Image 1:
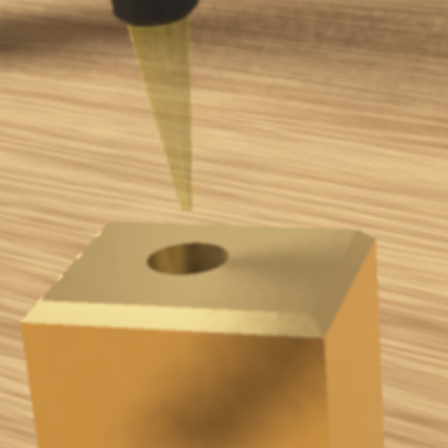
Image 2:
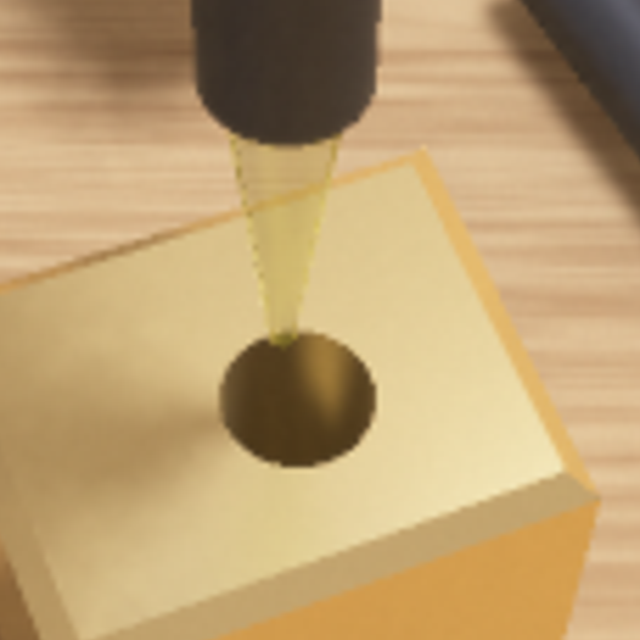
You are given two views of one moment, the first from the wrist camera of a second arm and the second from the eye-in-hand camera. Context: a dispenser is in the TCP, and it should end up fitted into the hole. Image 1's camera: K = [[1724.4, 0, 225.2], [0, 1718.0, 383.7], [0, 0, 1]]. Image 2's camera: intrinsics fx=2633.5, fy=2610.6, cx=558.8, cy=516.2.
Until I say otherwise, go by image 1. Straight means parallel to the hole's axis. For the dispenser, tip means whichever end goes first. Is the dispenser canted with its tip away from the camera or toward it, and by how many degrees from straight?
Tip away from the camera, 3.5°

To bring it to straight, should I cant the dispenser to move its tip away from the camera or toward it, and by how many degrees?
Tip toward the camera, 3.5°

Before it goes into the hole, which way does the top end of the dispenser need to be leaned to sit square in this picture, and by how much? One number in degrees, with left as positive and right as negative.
-3.1°

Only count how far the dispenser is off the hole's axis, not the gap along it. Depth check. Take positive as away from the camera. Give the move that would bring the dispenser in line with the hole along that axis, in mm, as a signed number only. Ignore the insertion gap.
+1.2
